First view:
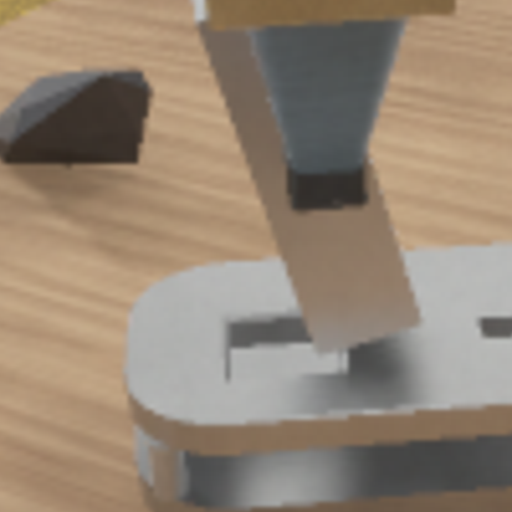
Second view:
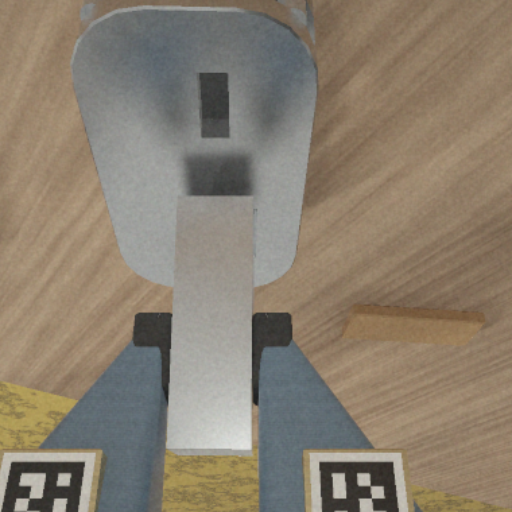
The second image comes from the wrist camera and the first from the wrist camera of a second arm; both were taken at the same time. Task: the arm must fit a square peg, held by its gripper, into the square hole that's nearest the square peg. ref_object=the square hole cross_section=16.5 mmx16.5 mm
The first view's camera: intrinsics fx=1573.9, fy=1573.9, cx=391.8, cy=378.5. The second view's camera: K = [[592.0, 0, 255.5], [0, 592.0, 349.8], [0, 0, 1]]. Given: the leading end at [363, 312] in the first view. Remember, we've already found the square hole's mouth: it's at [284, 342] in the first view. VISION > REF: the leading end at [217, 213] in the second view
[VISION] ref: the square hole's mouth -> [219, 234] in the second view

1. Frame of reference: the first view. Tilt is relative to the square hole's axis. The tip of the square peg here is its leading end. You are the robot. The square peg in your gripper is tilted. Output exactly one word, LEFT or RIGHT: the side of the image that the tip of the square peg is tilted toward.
RIGHT
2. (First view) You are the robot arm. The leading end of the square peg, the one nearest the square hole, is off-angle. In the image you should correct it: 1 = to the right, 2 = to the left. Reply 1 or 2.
2
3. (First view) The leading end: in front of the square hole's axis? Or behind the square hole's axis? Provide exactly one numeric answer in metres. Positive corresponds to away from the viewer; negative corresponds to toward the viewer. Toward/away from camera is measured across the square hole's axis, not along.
0.000
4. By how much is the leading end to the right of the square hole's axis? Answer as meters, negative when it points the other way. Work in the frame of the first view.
0.012
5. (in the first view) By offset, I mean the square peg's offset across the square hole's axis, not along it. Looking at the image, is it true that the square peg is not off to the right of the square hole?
No
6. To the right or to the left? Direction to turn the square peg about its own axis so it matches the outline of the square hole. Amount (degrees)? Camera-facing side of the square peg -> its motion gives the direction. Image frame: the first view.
2° left
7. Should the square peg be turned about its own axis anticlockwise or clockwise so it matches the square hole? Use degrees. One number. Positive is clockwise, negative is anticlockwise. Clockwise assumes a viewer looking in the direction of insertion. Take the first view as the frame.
2
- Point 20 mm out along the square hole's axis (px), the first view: [276, 223]
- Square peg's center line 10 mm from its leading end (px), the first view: [344, 256]
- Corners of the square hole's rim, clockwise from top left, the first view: [227, 317], [335, 310], [344, 368], [229, 377]
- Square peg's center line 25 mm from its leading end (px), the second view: [215, 320]
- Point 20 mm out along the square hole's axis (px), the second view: [217, 302]
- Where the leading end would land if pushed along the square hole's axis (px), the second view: [218, 199]
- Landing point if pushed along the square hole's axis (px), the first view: [364, 337]
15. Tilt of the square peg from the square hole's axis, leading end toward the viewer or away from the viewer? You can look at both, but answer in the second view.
Toward
